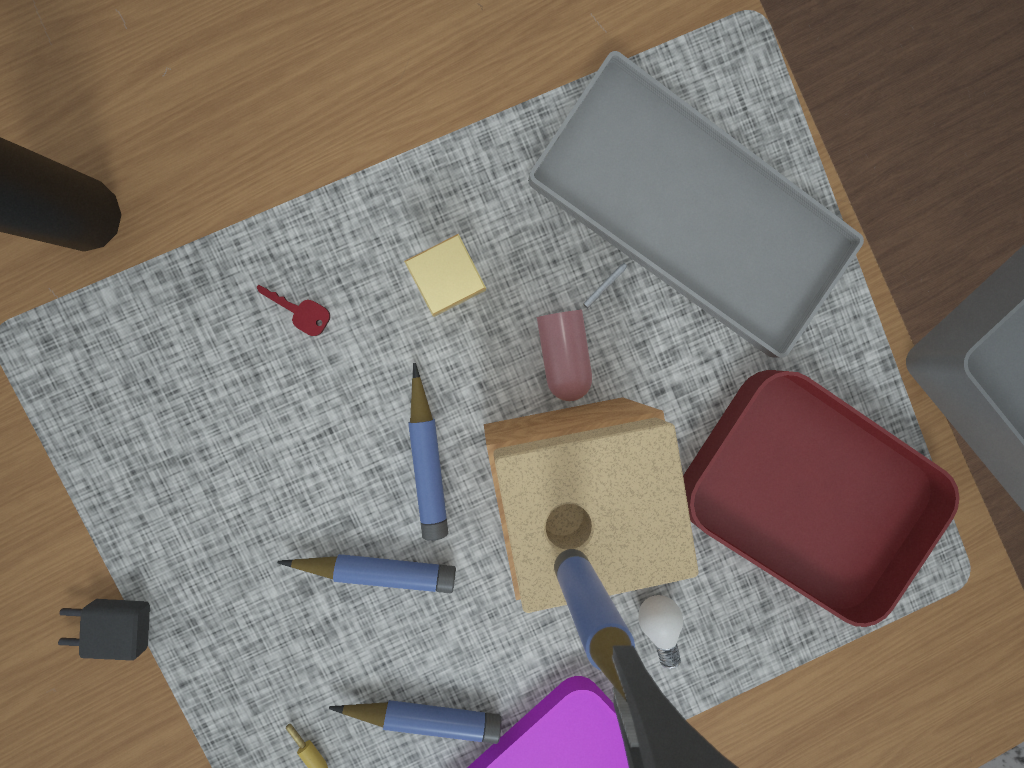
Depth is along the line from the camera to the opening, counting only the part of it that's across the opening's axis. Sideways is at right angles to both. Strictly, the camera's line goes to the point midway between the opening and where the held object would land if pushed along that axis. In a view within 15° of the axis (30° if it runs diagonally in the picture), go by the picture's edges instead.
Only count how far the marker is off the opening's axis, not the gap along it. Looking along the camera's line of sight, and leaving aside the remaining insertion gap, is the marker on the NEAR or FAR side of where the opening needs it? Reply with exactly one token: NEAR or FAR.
FAR
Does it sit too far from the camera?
Yes.
